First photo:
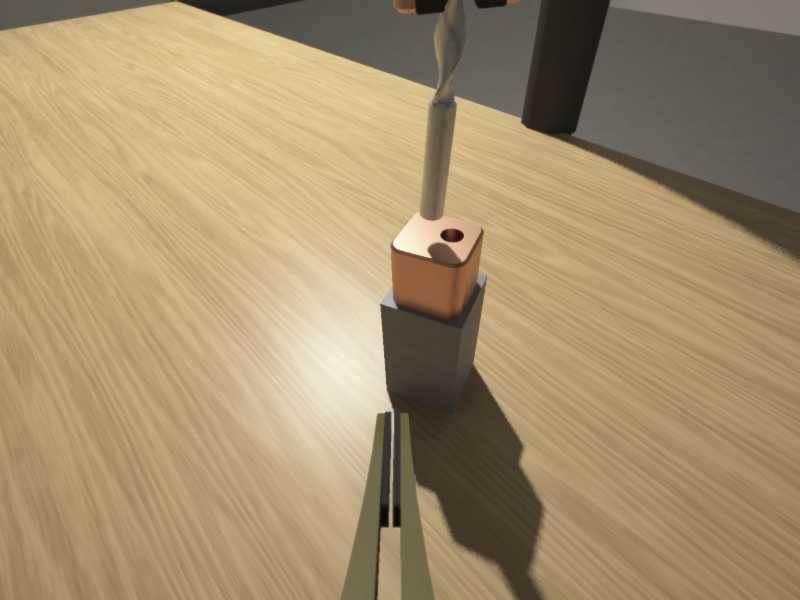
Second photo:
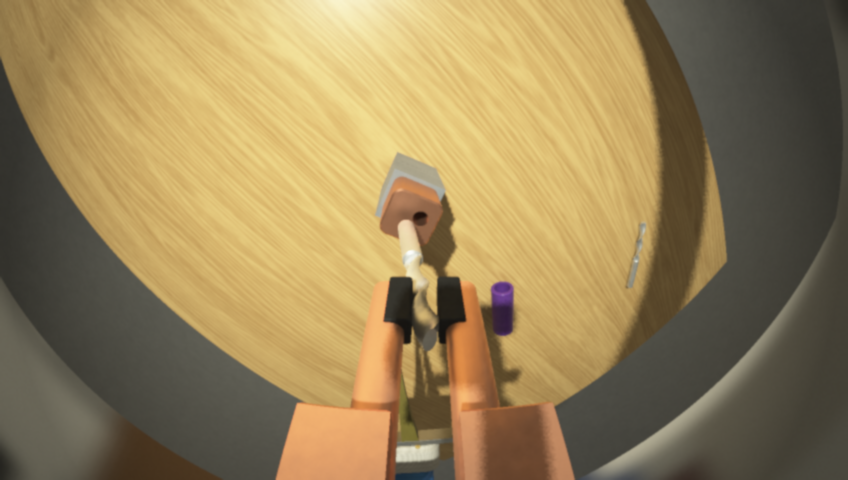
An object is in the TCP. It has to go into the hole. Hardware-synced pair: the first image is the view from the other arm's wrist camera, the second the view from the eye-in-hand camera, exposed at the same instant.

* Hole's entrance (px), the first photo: (452, 235)
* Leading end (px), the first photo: (431, 215)
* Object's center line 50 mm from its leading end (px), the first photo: (444, 93)
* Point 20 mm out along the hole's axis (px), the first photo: (455, 196)
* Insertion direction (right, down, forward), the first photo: [0.02, 0.71, 0.70]
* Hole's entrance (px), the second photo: (420, 218)
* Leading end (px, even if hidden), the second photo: (405, 226)
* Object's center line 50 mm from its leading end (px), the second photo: (413, 263)
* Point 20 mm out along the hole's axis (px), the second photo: (422, 231)
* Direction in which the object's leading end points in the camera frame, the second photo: [-0.13, -0.39, 0.91]
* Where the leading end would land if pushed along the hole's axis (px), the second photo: (405, 220)
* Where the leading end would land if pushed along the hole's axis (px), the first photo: (430, 236)
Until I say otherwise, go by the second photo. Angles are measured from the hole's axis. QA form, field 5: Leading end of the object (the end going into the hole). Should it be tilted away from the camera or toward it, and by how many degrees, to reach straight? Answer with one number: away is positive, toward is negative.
-3°
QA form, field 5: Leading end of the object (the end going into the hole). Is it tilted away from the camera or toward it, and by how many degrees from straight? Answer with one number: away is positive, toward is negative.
3°
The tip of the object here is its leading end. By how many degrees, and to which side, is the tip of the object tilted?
4° to the left
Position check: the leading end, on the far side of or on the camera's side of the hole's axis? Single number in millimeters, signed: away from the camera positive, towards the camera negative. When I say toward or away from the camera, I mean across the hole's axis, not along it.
0.2
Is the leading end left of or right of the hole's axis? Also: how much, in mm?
Left, 9.9 mm
